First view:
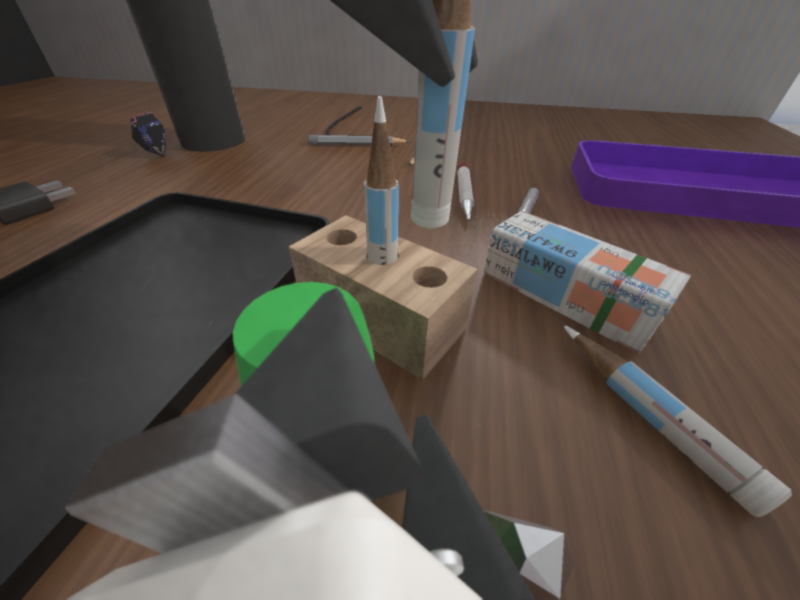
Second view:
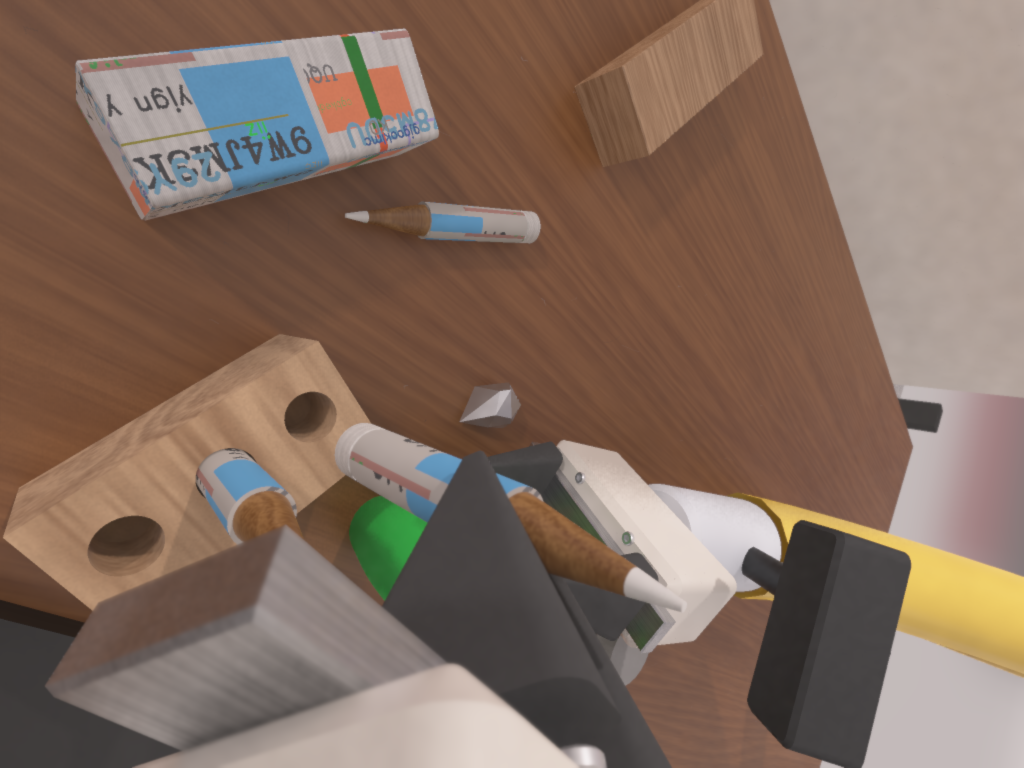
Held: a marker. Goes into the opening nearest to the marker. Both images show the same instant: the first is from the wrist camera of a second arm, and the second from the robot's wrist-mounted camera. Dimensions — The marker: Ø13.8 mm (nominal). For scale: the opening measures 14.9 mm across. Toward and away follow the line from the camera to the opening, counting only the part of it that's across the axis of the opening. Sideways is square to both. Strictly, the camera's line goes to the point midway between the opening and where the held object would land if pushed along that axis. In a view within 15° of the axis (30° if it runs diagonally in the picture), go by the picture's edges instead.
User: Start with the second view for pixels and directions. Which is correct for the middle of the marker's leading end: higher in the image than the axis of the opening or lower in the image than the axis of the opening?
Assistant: Lower

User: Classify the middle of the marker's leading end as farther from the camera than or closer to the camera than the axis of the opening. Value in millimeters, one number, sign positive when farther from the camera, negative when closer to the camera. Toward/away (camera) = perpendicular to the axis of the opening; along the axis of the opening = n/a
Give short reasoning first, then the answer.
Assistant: The second view: leading end at (359, 449), opening at (311, 417)
The first view: leading end at (429, 219), opening at (429, 276)
Let g be the gap along the axis, d the offset away from the second view's camera, and s the offset downward in the second view
s ≈ 1.6 mm
In the second view it looks 13.9 mm out along the axis: 0.37 g + 0.93 d - 0.01 s = 13.9
In the first view it looks 20.8 mm out along the axis: 0.8 g - 0.6 d + 0.06 s = 20.8
Solving: g = 28.6 mm, d = 3.6 mm
Answer: 3.6

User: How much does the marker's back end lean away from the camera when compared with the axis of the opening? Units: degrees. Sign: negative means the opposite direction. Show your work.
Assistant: If it were straight, the marker would be seen about 28° from end-on
It's seen about 31° from end-on
Its back end leans 31 - 28 = 3° farther from the camera, so its leading end points closer to the camera
Answer: 3

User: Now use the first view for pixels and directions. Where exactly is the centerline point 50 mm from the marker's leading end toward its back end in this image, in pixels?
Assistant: (444, 58)

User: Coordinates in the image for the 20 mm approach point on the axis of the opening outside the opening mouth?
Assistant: (433, 235)

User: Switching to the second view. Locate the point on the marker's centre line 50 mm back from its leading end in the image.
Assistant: (490, 513)

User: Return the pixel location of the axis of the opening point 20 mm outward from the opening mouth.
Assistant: (337, 430)

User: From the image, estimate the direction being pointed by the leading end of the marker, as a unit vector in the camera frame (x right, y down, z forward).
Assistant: [-0.69, -0.14, 0.71]

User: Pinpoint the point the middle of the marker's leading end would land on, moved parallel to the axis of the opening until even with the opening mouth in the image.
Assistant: (318, 427)

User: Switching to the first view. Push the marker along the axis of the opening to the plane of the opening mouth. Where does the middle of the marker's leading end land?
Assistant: (424, 281)
